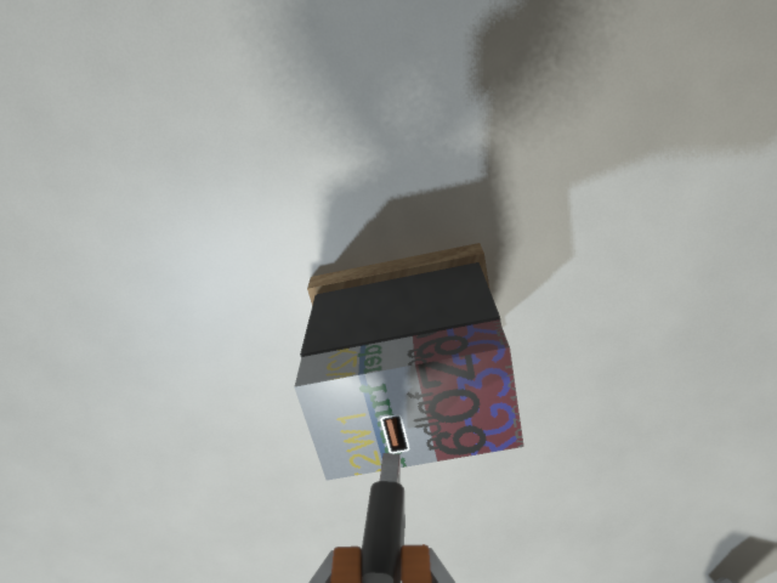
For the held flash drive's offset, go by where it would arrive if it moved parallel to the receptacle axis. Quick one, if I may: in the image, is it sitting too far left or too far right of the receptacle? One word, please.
left

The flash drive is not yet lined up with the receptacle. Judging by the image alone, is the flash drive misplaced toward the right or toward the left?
Toward the left

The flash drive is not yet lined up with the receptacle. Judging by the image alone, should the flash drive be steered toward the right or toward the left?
Toward the right

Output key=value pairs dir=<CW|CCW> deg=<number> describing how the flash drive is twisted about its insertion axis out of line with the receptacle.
dir=CW deg=10.5

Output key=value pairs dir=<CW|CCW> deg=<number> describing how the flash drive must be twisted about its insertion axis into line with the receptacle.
dir=CCW deg=10.5

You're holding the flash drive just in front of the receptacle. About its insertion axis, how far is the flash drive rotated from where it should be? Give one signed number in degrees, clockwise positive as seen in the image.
+10.5°

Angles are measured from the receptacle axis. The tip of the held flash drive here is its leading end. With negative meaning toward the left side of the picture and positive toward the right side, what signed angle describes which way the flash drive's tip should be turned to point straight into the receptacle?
-5.3°

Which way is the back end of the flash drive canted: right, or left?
It's canted left.

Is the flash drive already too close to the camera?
Yes
